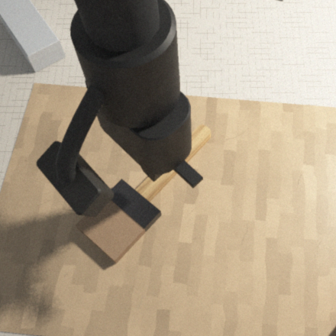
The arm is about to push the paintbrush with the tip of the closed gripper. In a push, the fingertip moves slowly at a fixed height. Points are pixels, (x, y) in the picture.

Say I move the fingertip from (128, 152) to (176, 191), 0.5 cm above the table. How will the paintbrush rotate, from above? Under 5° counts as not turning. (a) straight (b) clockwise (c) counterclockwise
b
